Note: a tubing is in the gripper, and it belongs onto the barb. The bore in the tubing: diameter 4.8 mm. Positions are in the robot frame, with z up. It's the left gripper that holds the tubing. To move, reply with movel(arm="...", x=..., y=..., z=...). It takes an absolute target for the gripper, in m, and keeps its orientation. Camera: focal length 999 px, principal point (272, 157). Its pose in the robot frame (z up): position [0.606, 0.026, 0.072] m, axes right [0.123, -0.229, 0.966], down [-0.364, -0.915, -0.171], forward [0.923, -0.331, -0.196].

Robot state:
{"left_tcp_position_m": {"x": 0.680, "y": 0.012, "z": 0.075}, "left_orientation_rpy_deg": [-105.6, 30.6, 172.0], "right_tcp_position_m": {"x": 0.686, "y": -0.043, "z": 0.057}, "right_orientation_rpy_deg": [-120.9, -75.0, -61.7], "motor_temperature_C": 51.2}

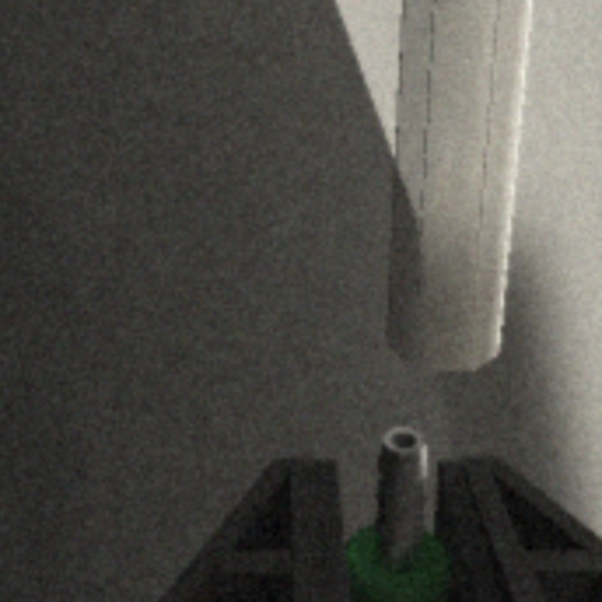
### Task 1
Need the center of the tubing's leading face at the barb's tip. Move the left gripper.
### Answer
movel(arm="left", x=0.675, y=0.006, z=0.071)
